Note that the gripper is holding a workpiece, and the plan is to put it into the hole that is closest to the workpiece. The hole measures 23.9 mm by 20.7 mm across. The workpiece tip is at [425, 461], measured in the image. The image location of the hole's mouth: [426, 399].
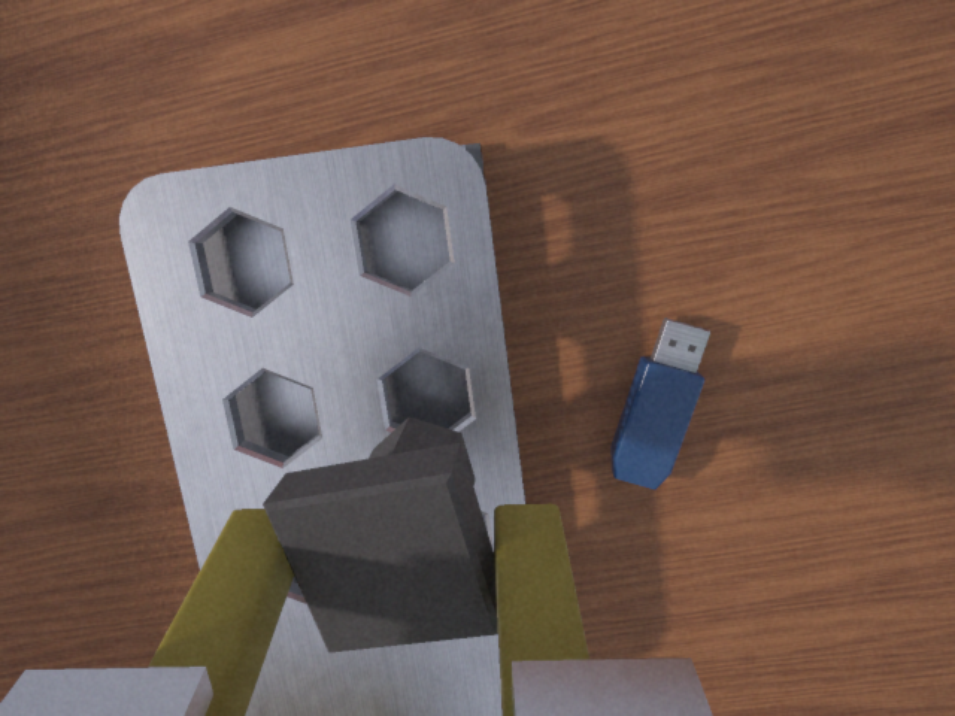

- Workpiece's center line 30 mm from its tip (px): [391, 554]
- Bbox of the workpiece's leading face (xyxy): [379, 420, 470, 501]
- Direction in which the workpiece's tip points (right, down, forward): [0.12, -0.37, 0.92]
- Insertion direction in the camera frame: [0.00, -0.19, 0.98]
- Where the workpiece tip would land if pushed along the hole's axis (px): [432, 432]
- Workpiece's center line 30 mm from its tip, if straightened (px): [410, 525]
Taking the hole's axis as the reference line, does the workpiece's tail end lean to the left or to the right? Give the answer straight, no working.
Left
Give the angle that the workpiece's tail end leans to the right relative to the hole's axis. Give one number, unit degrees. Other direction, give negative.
-4
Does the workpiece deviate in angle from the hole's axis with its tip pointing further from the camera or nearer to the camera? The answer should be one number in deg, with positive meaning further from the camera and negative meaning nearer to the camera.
-12
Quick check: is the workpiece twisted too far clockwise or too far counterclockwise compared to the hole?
counterclockwise
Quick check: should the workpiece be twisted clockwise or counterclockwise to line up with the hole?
clockwise
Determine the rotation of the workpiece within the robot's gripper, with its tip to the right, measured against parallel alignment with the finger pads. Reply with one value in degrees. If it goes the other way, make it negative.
7
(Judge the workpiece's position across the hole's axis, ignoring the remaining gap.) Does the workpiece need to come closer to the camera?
Yes.
